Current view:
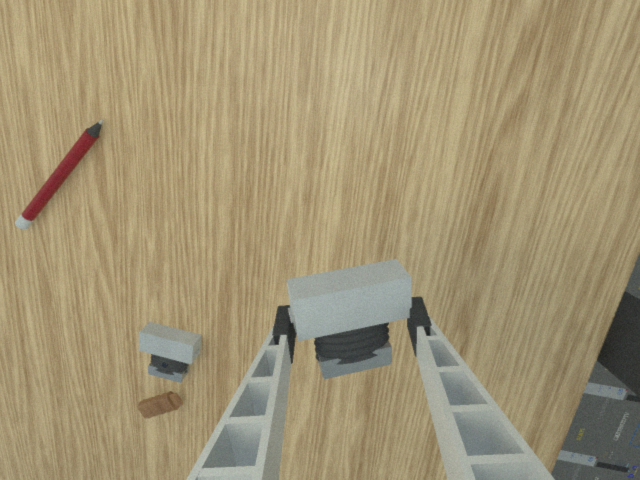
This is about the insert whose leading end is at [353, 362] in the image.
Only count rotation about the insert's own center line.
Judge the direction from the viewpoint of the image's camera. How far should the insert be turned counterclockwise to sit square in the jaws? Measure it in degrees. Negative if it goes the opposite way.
-13.3
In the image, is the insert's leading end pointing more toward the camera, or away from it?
away
